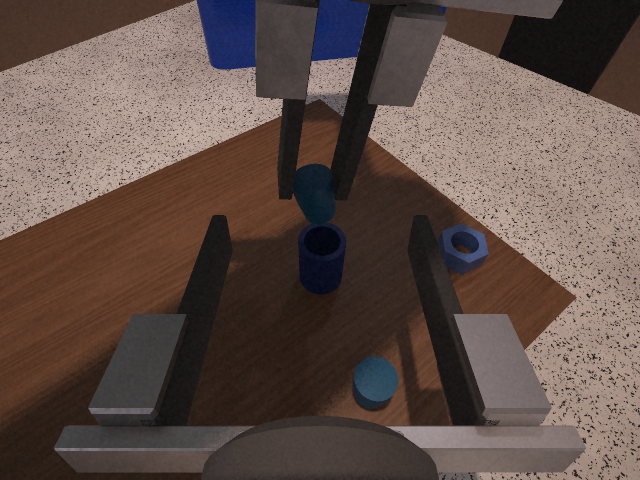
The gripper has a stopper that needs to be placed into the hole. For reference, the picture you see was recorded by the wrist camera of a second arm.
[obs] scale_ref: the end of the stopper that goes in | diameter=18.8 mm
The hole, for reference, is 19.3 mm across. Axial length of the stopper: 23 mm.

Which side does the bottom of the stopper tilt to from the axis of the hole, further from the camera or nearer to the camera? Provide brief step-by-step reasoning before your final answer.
Bottom at (320, 212)
20 mm back along its center line: (311, 183)
If it were straight, that would be at (321, 184)
The difference has a component of 1.5 px further from the camera
At about 1.56 px/mm, that's 1.5 / 1.56 = 1.0 mm
Its top leans asin(1.0 / 20) = 3° that way, so its bottom points nearer to the camera
=> nearer
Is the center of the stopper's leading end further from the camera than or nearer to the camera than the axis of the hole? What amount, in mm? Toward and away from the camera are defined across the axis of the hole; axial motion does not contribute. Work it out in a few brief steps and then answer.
Bottom at (320, 212), hole at (322, 240)
Gap along the axis ≈ 16.3 mm
Pushed straight in, it lands at (319, 232)
Its miss has a component of 8.1 px further from the camera
Scale that way ≈ 1.51 px/mm
Offset = 8.1 / 1.51 = 5.4 mm
=> 5.4 mm further
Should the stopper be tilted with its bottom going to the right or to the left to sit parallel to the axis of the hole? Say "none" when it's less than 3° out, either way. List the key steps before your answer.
Bottom at (320, 212)
20 mm back along its center line: (311, 183)
If it were straight, that would be at (321, 184)
The difference has a component of 9.5 px to the left
At about 2.17 px/mm, that's 9.5 / 2.17 = 4.4 mm
Its top leans asin(4.4 / 20) = 13° that way, so its bottom points to the right
=> left
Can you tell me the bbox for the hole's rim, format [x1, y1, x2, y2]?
[304, 226, 340, 255]
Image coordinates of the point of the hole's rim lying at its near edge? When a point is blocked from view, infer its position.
(321, 255)
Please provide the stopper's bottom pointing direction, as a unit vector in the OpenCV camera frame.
[0.20, 0.63, 0.75]
